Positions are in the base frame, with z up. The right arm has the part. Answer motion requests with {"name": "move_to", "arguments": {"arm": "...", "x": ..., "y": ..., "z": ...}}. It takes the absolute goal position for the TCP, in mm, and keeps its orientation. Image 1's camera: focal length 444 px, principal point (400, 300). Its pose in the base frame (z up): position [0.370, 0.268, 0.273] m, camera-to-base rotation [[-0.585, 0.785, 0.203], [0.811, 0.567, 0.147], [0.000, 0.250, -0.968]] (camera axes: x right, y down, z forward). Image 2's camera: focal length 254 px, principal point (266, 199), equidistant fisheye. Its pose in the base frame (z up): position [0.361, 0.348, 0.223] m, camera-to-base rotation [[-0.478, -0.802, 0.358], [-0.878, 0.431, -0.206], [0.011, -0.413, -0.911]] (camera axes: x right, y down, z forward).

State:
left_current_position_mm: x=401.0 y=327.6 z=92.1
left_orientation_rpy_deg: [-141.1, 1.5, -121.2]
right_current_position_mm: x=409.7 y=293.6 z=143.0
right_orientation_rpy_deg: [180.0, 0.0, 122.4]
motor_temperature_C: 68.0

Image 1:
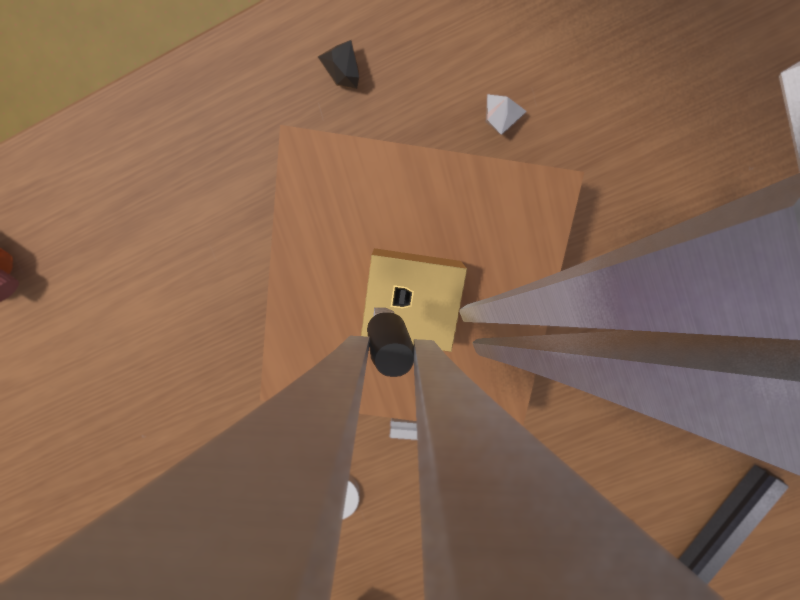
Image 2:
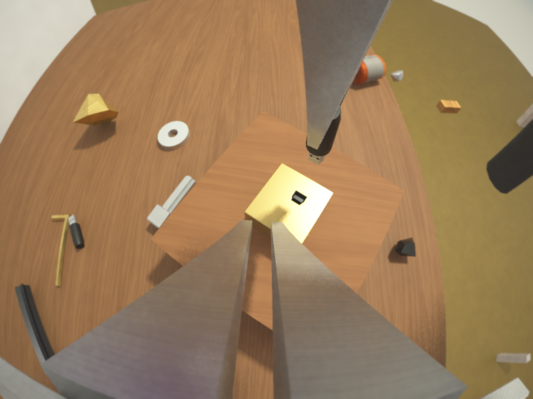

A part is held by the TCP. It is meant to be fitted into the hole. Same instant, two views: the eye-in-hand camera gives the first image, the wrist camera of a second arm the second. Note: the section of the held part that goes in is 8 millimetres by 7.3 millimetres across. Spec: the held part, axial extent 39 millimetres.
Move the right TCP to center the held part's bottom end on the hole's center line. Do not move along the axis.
{"name": "move_to", "arguments": {"arm": "right", "x": 407.0, "y": 300.5, "z": 143.0}}

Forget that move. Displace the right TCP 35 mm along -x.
{"name": "move_to", "arguments": {"arm": "right", "x": 374.7, "y": 293.6, "z": 143.0}}

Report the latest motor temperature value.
68.0 C
